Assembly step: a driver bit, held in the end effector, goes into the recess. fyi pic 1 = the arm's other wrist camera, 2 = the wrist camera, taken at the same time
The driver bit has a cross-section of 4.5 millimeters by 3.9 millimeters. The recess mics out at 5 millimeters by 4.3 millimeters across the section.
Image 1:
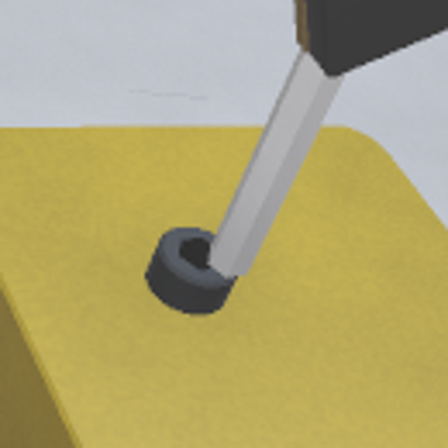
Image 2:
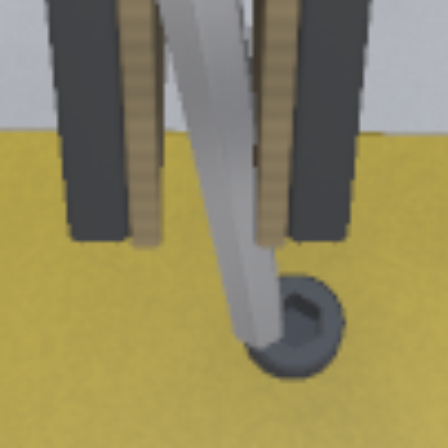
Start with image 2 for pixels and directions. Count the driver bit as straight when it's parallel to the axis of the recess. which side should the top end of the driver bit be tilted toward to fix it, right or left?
right

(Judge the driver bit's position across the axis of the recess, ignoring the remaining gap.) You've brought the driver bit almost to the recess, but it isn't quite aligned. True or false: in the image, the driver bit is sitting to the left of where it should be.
True

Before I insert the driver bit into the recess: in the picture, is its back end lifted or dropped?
Lifted

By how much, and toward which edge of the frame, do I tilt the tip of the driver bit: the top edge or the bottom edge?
6° toward the top edge

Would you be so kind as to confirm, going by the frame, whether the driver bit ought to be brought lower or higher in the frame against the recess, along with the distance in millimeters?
Higher, 0.8 mm
